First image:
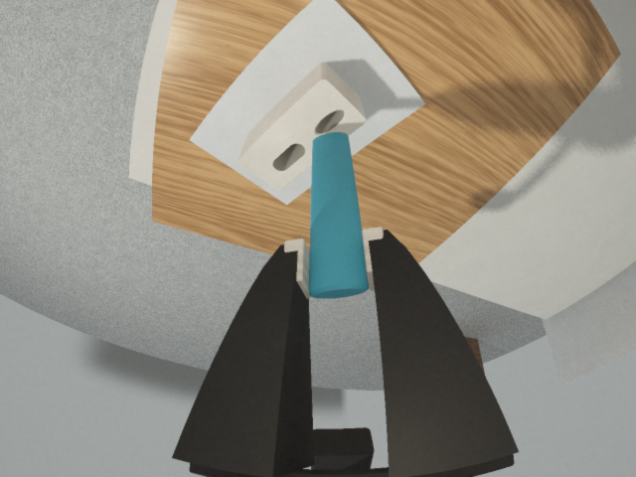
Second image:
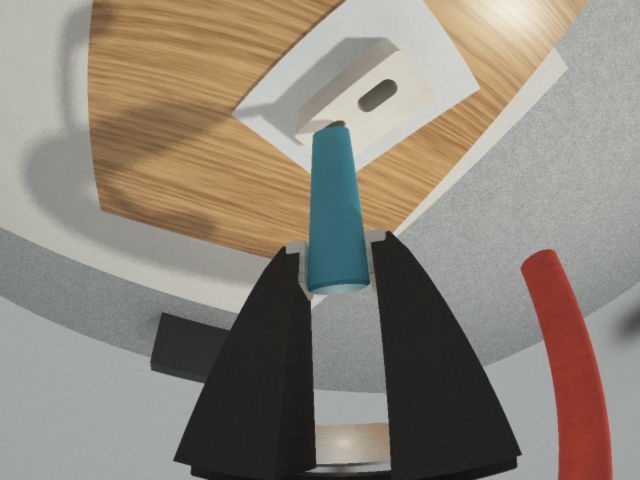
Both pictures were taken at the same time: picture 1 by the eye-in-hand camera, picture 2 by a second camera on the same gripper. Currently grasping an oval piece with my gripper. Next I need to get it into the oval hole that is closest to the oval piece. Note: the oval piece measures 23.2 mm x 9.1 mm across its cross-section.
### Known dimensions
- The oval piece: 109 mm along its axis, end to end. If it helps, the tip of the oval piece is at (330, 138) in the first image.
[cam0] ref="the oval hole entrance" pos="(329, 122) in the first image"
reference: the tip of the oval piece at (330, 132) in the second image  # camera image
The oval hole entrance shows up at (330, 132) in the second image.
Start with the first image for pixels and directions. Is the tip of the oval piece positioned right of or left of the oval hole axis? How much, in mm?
0 mm
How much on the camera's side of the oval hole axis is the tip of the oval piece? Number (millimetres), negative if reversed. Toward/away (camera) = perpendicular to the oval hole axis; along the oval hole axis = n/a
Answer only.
-6
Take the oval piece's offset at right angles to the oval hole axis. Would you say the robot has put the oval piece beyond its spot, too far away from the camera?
Yes
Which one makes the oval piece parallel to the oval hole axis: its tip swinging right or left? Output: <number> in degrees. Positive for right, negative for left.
0
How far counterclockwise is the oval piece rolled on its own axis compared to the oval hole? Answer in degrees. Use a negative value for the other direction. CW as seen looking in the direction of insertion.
-31
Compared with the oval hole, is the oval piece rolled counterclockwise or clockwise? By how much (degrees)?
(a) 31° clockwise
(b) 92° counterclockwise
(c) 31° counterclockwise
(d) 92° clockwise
a
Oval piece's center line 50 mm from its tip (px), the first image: (333, 188)
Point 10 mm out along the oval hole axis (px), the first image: (330, 130)
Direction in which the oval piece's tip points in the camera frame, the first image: [0.00, -0.77, 0.63]
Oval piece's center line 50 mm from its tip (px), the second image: (333, 182)
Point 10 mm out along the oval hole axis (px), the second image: (330, 140)
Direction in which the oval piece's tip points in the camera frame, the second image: [0.00, -0.77, 0.63]
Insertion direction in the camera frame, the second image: [0.00, -0.77, 0.63]
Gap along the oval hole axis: 10 mm
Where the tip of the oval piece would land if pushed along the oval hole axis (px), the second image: (330, 125)
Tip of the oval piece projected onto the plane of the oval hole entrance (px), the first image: (329, 130)
